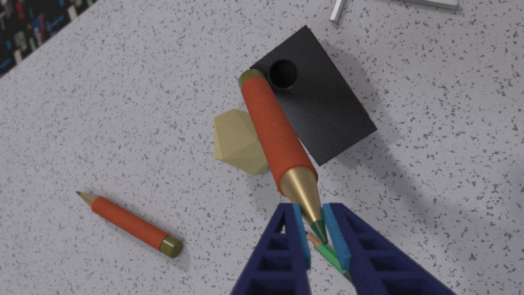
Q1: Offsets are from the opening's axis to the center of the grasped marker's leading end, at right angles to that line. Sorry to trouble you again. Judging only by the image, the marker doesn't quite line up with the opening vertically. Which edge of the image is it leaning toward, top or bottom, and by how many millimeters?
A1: Bottom, 3.7 mm
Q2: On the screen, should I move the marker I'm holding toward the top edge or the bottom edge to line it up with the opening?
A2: top
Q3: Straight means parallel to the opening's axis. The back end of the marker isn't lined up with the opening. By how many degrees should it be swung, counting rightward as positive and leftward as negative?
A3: -20°
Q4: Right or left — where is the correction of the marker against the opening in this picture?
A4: Right
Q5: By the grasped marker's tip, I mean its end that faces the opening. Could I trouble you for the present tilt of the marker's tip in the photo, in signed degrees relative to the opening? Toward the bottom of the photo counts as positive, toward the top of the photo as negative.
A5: -19°
